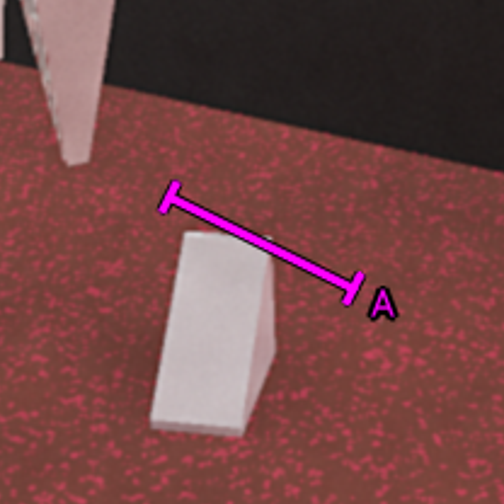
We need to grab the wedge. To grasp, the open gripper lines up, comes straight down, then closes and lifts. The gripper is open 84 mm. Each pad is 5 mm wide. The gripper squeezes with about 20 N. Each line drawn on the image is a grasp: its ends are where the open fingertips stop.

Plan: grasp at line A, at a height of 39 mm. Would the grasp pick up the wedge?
No
